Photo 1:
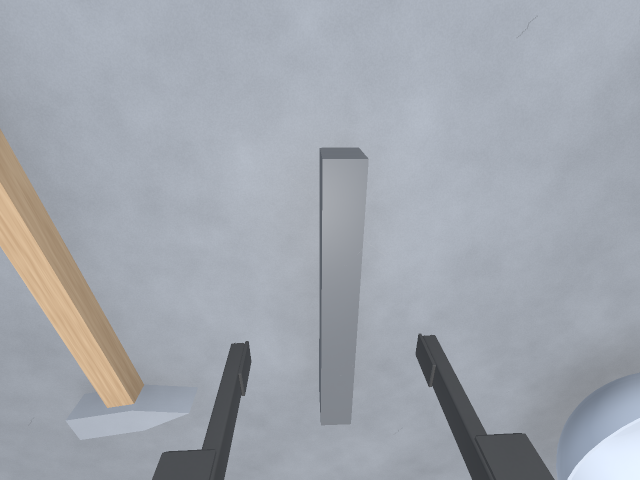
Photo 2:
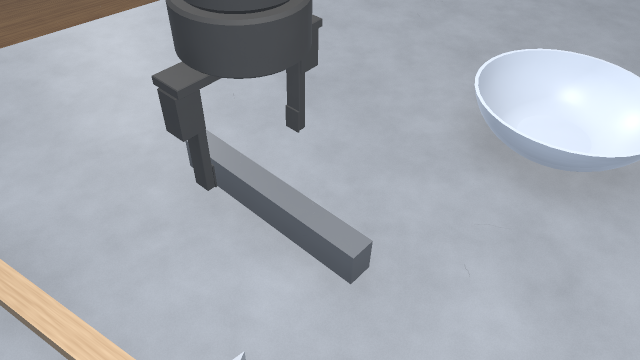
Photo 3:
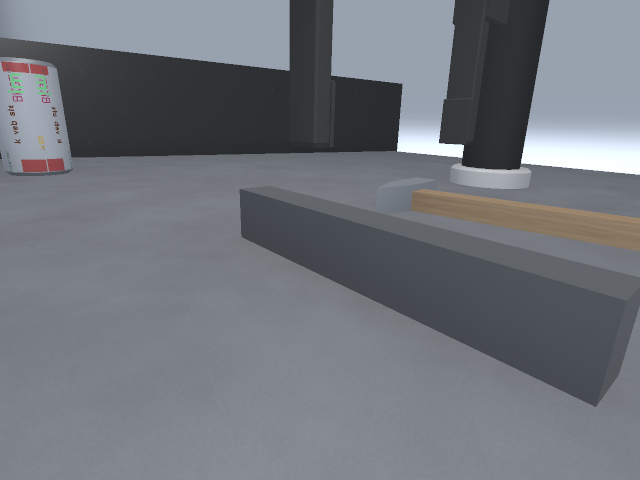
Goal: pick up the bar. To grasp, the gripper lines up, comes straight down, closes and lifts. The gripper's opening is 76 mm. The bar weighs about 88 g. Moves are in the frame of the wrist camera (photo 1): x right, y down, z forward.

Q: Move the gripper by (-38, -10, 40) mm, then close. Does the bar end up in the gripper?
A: No.

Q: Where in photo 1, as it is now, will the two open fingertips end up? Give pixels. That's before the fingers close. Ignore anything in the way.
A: (199, 310) and (331, 305)

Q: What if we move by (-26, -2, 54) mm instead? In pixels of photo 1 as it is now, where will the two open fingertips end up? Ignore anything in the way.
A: (226, 318) and (348, 313)

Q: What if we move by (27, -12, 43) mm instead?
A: (311, 305) and (440, 300)

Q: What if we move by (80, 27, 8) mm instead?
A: (423, 403) and (578, 395)
